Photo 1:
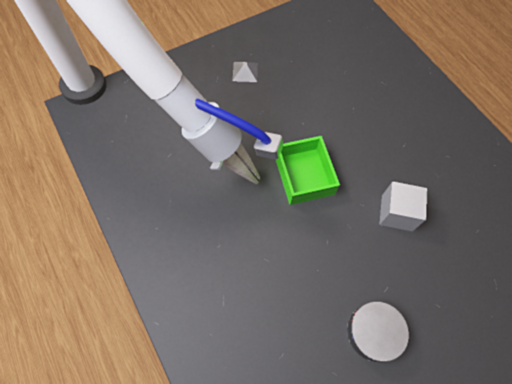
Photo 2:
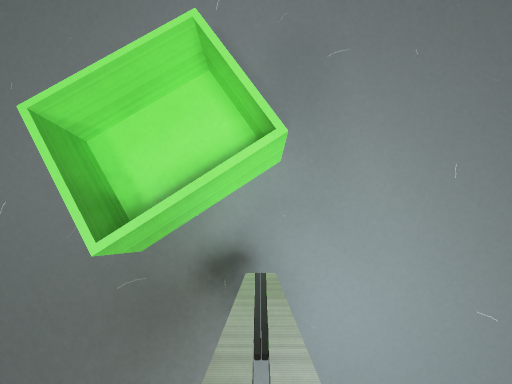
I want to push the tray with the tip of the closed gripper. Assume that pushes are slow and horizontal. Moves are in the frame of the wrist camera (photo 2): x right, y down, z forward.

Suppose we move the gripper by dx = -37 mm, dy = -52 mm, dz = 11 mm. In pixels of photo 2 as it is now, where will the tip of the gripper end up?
[187, 168]

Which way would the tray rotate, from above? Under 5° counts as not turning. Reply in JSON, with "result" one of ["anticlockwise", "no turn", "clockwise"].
{"result": "no turn"}
